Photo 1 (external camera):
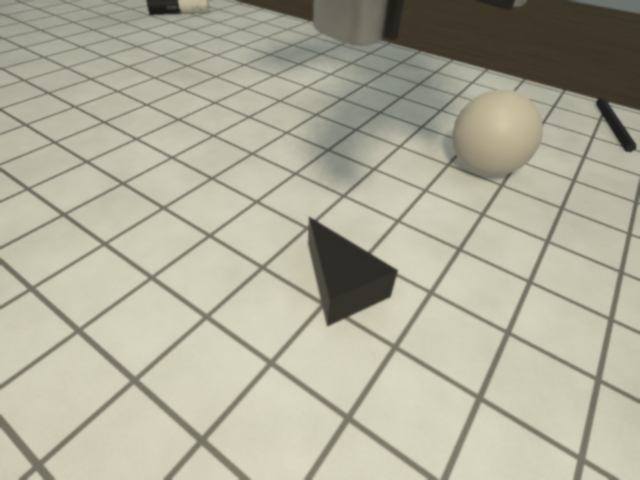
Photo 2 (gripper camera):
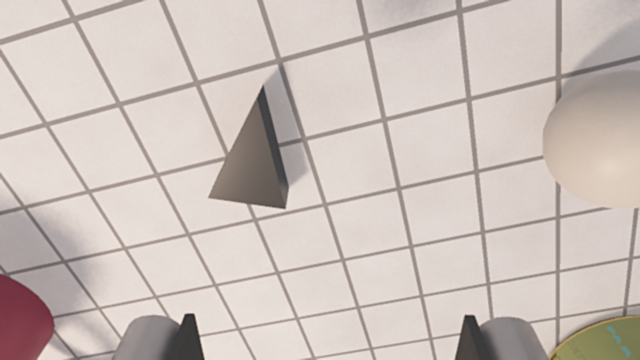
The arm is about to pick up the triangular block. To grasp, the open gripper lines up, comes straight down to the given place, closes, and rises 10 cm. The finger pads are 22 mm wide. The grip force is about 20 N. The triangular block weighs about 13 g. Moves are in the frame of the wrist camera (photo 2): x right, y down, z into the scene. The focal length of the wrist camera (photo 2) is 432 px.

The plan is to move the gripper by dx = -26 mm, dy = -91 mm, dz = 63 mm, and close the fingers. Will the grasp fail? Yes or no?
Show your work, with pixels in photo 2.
Open fingertips: (180, 34) and (332, 33)
Their height above the table: 7 mm
Way in: clear.
Between the pads: nothing. They close 10 mm to the side of it.
Answer: Yes

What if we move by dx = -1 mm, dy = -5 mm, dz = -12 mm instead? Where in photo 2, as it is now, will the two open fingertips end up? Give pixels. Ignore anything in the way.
(183, 342) and (472, 344)

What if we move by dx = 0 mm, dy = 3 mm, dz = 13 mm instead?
(216, 336) and (438, 338)
